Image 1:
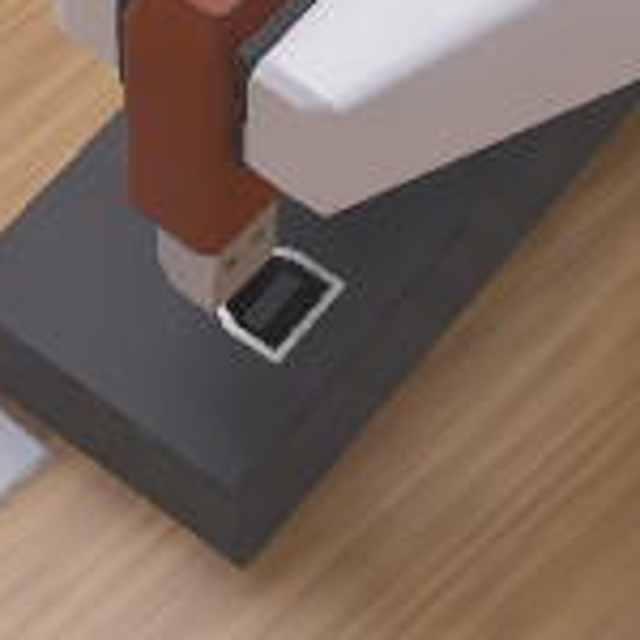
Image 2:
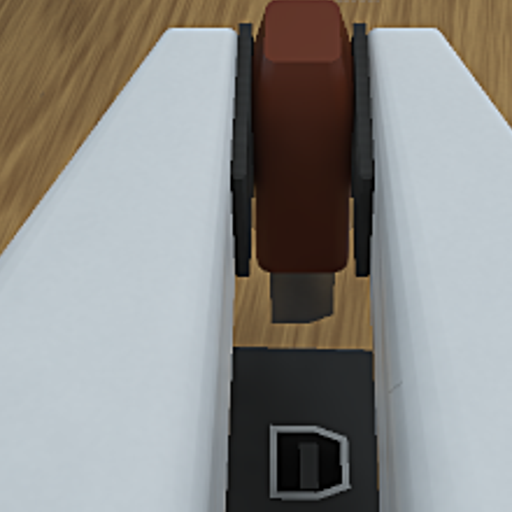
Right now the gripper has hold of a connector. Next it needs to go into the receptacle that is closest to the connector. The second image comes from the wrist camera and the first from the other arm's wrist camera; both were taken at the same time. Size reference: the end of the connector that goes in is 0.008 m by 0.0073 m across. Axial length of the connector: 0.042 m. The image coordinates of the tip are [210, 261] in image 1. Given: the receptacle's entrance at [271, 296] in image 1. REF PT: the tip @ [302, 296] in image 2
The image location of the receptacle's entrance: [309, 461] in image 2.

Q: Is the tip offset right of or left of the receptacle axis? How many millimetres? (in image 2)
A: Left, 2.6 mm

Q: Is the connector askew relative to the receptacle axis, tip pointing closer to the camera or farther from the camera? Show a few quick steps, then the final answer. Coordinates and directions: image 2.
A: If it were straight, the connector would be seen about 42° from end-on
It's seen about 37° from end-on
Its tail end leans 42 - 37 = 5° closer to the camera, so its tip points farther from the camera
Answer: Farther

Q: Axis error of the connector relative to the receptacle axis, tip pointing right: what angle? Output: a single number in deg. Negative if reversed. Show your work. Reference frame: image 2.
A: Tip at [302, 296]
30 mm back along its center line: [302, 118]
If it were straight, that would be at [318, 101]
The difference has a component of 14.1 px left
At about 9.54 px/mm, that's 14.1 / 9.54 = 1.5 mm
Its tail end leans asin(1.5 / 30) = 3° that way, so its tip points right
Answer: 3

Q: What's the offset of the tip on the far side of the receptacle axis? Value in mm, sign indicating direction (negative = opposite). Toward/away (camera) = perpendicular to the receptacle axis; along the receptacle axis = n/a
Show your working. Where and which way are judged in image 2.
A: Image 2: tip at [302, 296], receptacle at [309, 461]
Image 1: tip at [210, 261], receptacle at [271, 296]
Let g be the gap along the axis, d the offset away from image 2's camera, and s the offset to the right in image 2
s ≈ -2.6 mm
In image 2 it looks 18.3 mm out along the axis: 0.58 g + 0.81 d + 0.01 s = 18.3
In image 1 it looks 3.6 mm out along the axis: 0.49 g - 0.55 d + 0.67 s = 3.6
Solving: g = 20.1 mm, d = 8.2 mm
Answer: 8.2
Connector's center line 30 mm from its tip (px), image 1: [218, 54]
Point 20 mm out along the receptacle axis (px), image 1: [256, 183]
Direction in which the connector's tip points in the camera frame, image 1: [-0.03, 0.62, 0.78]
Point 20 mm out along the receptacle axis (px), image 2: [319, 353]
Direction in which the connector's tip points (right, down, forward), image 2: [0.00, 0.76, 0.65]
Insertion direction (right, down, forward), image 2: [-0.06, 0.82, 0.58]
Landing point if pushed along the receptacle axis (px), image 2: [293, 404]
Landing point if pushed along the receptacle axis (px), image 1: [228, 372]

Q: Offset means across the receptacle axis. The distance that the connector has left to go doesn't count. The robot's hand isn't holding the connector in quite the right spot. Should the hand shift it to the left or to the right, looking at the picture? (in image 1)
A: It should shift it to the right.

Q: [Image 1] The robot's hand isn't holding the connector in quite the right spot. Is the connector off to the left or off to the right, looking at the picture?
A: It's off to the left.
